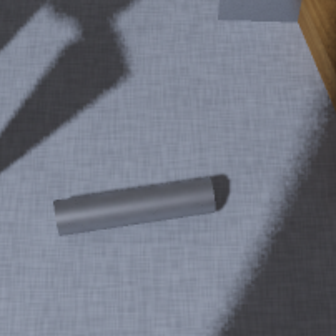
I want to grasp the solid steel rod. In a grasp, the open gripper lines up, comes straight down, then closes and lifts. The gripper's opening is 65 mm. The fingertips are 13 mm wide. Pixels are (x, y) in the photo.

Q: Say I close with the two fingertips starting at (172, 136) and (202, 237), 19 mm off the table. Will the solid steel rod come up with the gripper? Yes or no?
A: No
